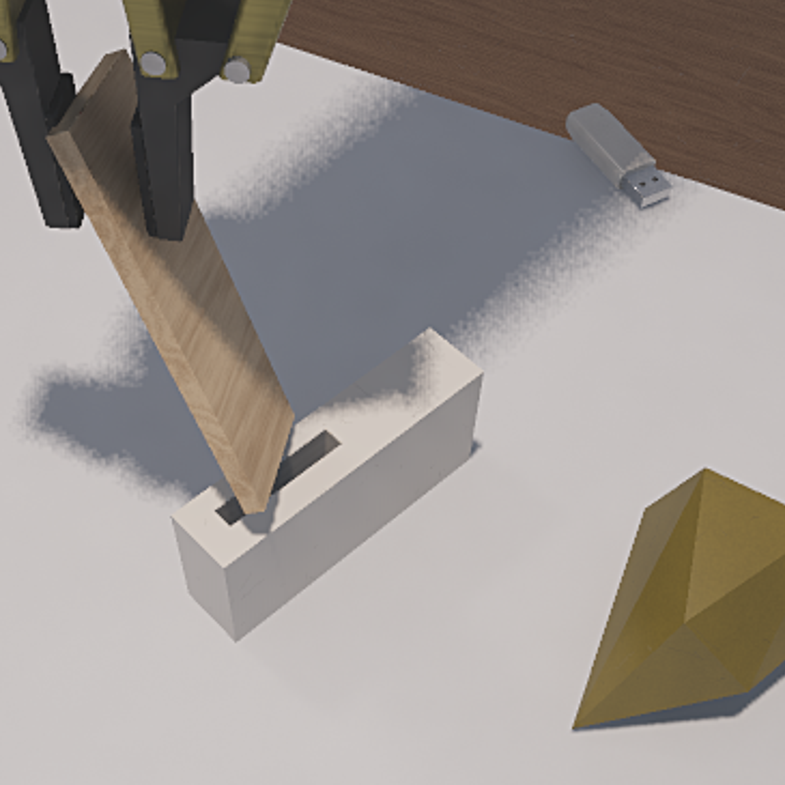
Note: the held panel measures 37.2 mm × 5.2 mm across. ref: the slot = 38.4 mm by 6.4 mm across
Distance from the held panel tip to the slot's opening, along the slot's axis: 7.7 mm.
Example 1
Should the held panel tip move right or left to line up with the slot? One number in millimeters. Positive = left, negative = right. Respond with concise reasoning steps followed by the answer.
Tip at (271, 463), slot at (279, 476)
Gap along the axis ≈ 7.7 mm
Pushed straight in, it lands at (272, 480)
Its miss has a component of 6.7 px left
Scale that way ≈ 3.84 px/mm
Offset = 6.7 / 3.84 = 1.7 mm
Answer: -1.7
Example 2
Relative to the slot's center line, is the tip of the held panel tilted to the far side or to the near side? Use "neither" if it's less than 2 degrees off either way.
near side
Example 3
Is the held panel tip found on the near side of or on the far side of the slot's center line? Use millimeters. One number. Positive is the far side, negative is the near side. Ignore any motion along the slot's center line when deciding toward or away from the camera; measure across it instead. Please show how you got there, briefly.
Tip at (271, 463), slot at (279, 476)
Gap along the axis ≈ 7.7 mm
Pushed straight in, it lands at (272, 480)
Its miss has a component of 4.3 px to the near side
Scale that way ≈ 3.18 px/mm
Offset = 4.3 / 3.18 = 1.4 mm
Answer: -1.4
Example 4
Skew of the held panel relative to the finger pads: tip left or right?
right
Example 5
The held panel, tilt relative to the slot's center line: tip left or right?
right
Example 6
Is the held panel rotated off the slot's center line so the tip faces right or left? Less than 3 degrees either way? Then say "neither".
right
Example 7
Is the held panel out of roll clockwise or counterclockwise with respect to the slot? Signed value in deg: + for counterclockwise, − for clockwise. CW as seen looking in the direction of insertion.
40
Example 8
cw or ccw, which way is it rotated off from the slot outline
ccw
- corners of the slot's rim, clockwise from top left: (214, 510), (325, 428), (341, 443), (230, 525)
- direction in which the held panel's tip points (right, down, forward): [0.34, 0.68, 0.65]
